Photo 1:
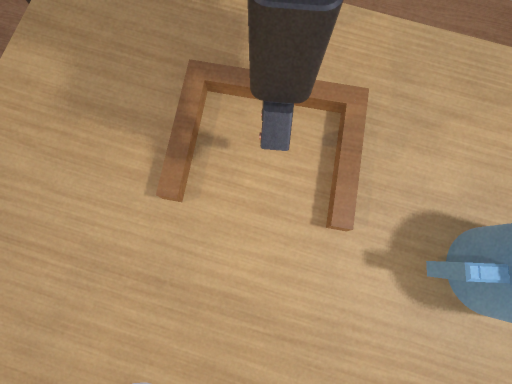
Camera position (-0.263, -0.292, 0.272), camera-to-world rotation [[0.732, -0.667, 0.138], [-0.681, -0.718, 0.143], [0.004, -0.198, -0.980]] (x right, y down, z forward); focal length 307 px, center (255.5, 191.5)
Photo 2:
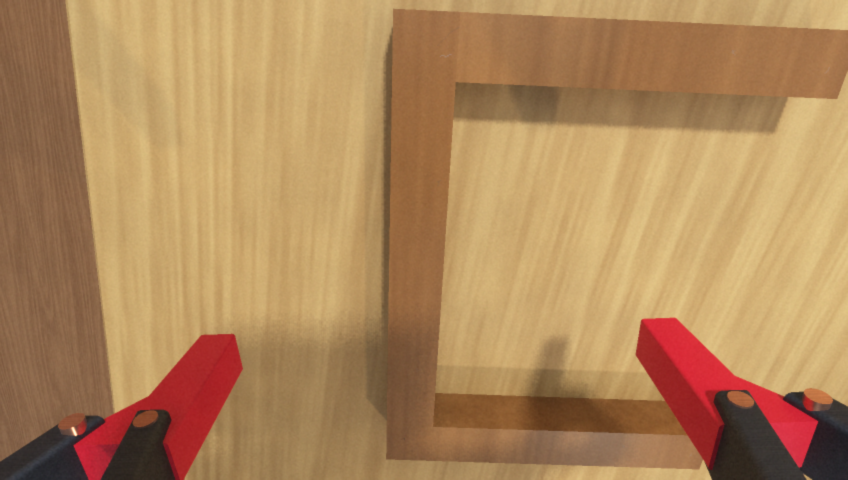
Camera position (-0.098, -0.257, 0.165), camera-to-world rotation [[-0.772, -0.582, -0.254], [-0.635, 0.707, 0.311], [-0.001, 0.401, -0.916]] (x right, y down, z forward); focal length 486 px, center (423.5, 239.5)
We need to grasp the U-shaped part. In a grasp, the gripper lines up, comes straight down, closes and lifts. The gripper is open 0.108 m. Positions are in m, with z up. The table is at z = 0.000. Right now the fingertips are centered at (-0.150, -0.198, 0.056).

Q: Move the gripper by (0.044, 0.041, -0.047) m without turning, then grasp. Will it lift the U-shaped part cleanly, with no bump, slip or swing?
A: No.

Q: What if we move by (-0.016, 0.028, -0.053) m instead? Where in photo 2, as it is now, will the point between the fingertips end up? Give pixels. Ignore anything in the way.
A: (419, 329)

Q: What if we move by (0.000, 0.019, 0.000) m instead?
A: (393, 388)

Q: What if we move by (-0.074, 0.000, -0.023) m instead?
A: (595, 416)

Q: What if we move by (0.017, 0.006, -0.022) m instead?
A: (380, 286)

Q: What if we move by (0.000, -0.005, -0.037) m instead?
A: (444, 268)

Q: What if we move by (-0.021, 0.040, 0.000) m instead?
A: (406, 464)

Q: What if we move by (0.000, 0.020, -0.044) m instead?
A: (398, 308)

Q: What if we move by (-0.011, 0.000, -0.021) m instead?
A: (462, 323)
